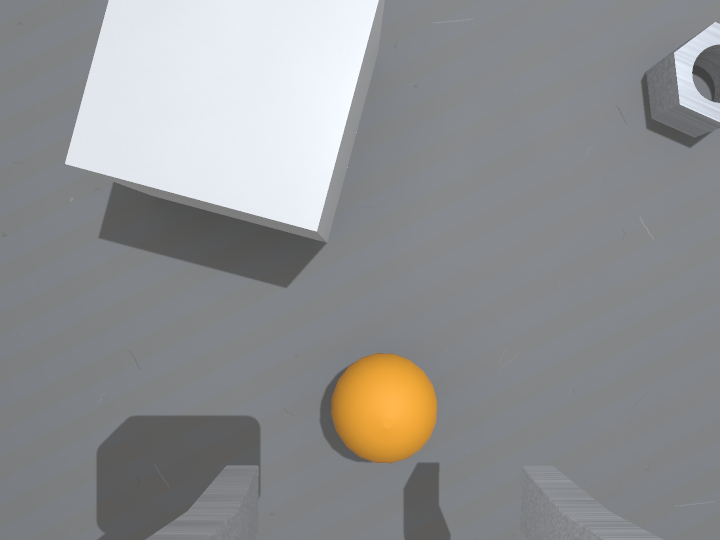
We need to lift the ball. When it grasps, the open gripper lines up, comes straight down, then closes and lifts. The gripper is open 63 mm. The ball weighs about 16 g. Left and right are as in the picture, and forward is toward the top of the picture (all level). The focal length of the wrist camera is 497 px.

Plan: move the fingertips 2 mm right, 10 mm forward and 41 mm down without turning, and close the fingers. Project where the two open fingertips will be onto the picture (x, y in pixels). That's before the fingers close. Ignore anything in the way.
(289, 406) and (484, 407)

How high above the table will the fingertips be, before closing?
32 mm

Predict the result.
It slips out of the fingers as they lift.

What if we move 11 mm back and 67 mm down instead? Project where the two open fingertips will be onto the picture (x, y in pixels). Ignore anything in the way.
(291, 445) and (459, 445)

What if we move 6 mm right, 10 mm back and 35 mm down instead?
(298, 477) and (501, 477)

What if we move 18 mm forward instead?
(258, 422) and (520, 423)
